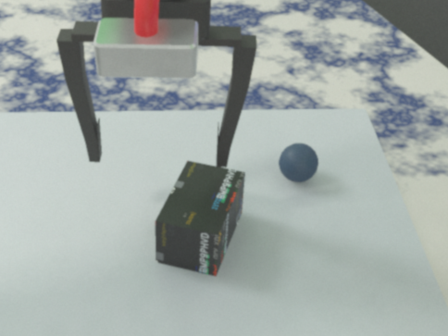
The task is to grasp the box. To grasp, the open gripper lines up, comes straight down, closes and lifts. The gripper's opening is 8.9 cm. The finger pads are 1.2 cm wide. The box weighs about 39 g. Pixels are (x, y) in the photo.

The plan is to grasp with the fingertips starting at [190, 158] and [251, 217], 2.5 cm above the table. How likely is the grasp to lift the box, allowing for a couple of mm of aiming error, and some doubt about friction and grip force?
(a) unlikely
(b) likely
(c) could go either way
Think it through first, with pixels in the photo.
Way in: clear.
The fingers overlap it by 1.7 cm from their tips.
They meet a corner or a slope.
That's too steep for friction to hold.
Answer: a
